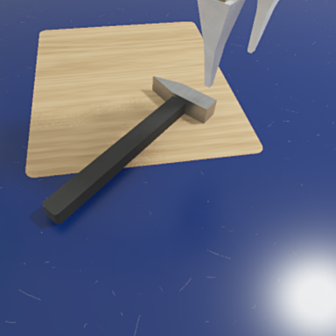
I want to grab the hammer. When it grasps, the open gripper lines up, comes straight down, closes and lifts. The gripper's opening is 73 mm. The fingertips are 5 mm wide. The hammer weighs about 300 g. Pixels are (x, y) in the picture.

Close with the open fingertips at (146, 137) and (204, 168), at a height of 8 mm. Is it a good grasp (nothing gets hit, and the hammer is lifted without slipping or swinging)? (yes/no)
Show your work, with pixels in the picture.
Way in: a finger hits the hammer at (145, 132).
Answer: no
